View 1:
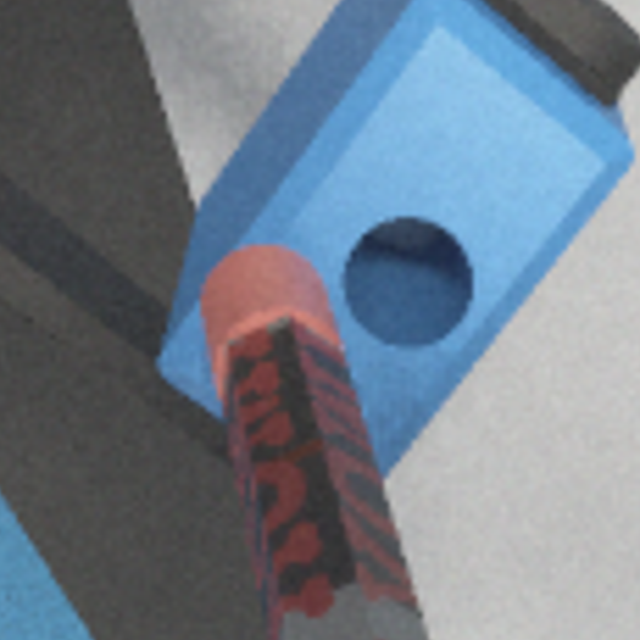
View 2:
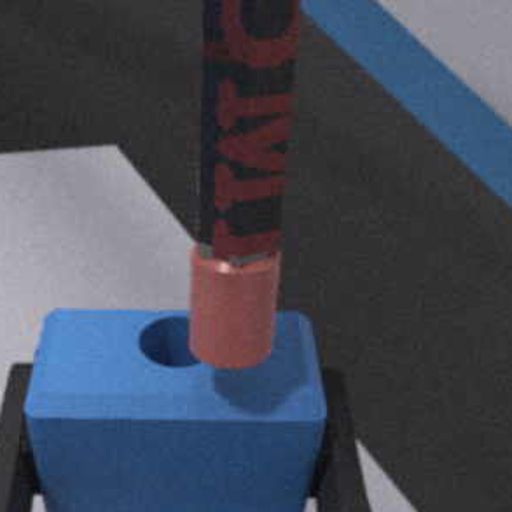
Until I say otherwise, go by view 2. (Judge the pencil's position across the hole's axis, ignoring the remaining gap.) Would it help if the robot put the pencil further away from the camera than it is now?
Yes

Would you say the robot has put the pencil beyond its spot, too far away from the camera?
No

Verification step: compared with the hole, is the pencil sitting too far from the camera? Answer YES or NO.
NO

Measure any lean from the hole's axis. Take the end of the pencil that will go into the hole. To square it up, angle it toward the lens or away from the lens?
Away from the lens

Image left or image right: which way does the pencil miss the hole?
Image right

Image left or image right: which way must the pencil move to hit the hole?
Image left
